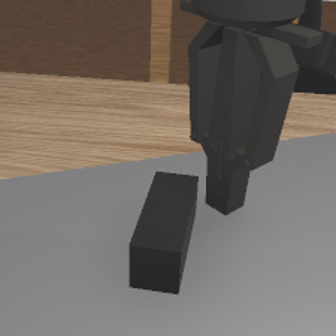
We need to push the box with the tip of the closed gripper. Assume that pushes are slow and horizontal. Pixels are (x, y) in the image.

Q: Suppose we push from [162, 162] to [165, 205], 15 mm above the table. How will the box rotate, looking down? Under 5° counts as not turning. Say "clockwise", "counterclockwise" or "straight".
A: straight
